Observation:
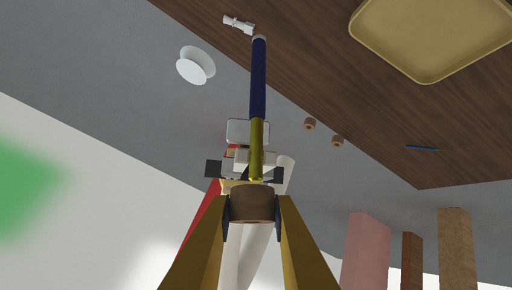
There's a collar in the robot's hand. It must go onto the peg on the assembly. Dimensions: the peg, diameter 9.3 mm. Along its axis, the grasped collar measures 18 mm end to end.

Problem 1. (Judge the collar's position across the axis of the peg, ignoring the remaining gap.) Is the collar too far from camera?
No

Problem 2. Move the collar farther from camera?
Yes
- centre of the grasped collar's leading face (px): (252, 189)
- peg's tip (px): (255, 181)
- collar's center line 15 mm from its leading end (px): (252, 216)
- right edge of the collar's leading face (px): (274, 189)
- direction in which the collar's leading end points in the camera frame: [0.00, -0.92, 0.39]
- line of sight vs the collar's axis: 77.7°
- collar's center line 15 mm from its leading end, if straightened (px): (251, 216)
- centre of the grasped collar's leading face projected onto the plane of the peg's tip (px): (252, 176)
